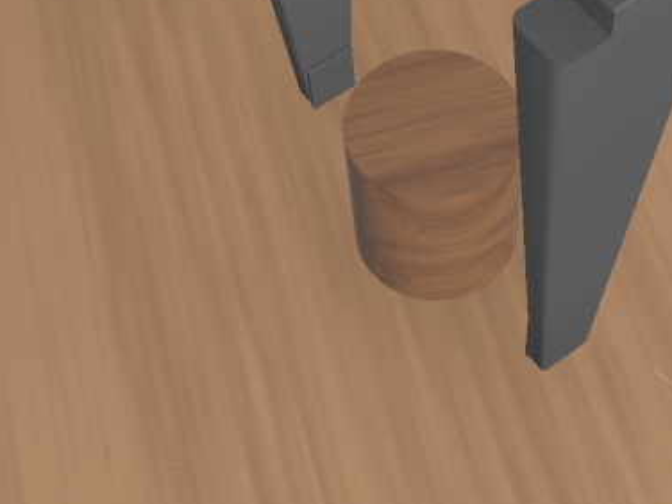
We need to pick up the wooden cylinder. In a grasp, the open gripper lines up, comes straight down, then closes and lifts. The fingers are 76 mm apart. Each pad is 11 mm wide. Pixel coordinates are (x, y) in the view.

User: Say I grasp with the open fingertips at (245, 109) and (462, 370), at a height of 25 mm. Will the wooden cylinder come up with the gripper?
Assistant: No
